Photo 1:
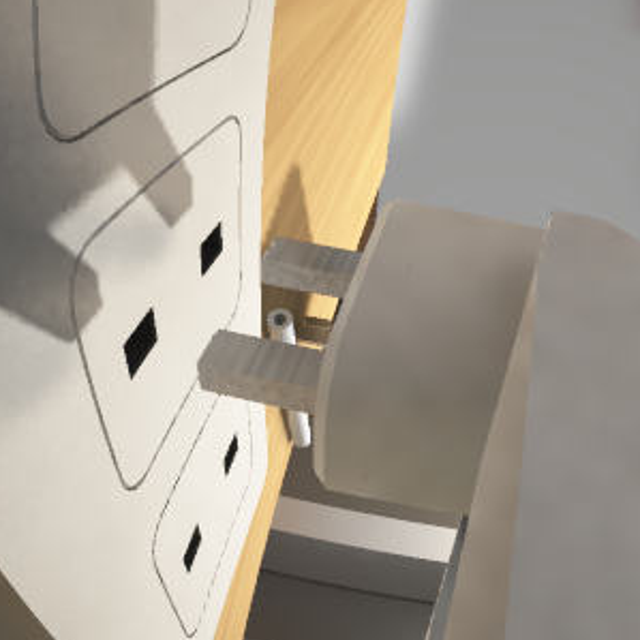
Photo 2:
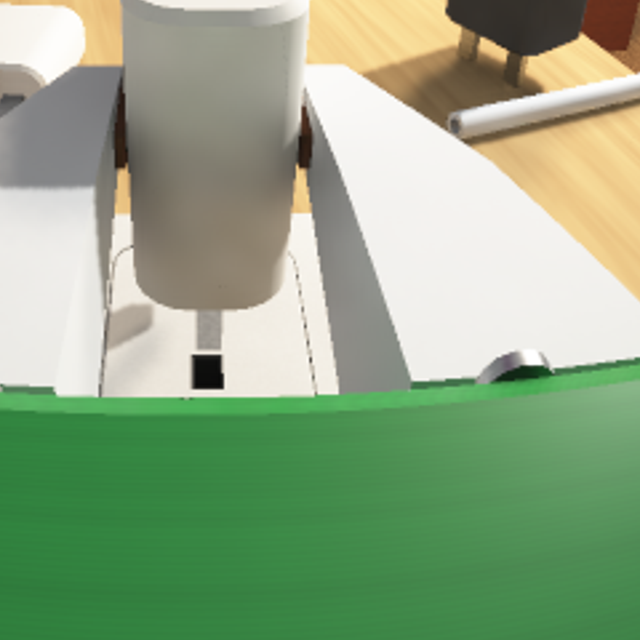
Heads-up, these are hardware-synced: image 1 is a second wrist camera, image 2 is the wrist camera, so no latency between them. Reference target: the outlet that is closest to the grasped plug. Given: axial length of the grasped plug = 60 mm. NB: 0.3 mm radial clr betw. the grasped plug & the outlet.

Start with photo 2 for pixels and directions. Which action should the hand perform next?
It's lined up and straight, so slide it straight in.
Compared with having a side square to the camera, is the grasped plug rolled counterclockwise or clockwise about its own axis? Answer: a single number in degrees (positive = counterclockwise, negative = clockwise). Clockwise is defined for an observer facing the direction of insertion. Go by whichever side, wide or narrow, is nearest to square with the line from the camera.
+2
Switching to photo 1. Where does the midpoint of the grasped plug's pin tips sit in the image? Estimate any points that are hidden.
(239, 303)
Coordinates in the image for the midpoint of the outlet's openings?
(179, 290)
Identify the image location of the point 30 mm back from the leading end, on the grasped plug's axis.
(468, 348)
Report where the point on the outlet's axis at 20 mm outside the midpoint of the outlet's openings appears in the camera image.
(322, 319)
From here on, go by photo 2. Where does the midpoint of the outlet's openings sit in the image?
(205, 325)
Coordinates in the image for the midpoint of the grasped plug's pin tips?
(206, 290)
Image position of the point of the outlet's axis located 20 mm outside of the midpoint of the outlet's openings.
(207, 241)
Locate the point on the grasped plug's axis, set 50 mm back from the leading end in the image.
(211, 21)
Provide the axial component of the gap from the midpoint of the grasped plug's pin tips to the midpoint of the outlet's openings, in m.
0.0088 m
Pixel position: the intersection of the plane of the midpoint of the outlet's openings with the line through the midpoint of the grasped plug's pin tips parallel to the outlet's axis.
(205, 325)
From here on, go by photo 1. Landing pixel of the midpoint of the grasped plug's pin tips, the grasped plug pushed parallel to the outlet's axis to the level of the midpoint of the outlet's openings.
(179, 290)
